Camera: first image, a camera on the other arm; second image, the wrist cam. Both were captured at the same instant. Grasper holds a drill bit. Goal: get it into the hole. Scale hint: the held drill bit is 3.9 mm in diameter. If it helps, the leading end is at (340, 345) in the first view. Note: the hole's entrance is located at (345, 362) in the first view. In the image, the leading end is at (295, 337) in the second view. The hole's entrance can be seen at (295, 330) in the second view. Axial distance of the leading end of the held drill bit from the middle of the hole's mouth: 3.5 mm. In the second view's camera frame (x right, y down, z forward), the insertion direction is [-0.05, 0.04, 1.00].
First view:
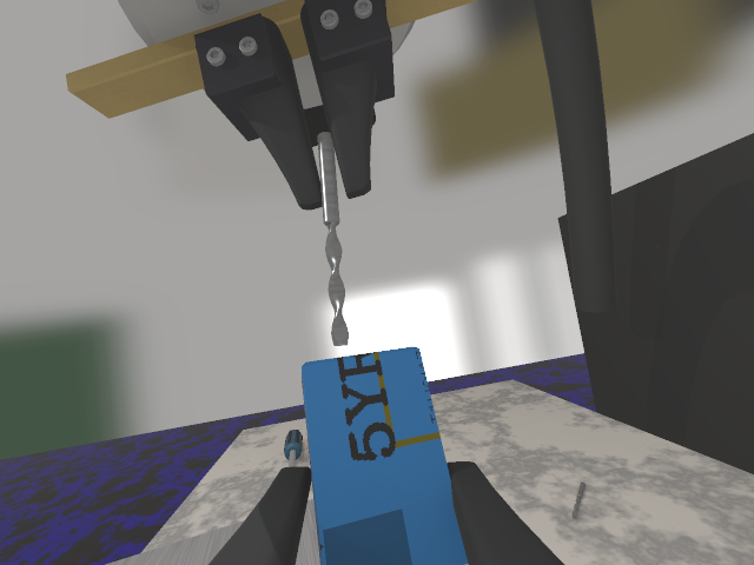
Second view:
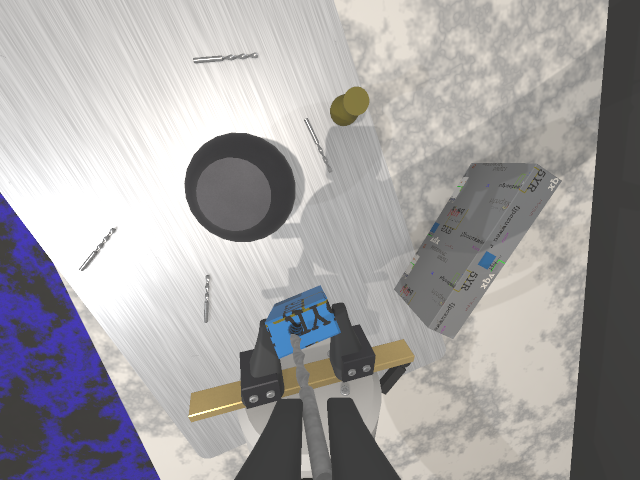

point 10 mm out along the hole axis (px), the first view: (338, 320)
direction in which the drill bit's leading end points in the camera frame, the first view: [0.09, 0.98, -0.17]
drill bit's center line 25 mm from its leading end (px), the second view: (304, 382)
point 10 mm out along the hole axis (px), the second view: (295, 338)
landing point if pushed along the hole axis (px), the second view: (295, 334)
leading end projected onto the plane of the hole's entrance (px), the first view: (343, 361)

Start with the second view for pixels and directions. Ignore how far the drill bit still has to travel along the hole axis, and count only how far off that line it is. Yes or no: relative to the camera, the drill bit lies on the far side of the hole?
Yes

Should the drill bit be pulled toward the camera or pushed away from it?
pulled

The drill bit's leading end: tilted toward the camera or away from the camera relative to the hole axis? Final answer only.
toward

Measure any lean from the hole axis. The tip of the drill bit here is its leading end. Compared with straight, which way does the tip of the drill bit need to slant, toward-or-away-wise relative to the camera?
Away from the camera

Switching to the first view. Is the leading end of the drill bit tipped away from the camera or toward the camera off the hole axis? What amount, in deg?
12.8 degrees away

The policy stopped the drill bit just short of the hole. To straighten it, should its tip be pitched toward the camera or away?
Its tip should be pitched toward the camera.
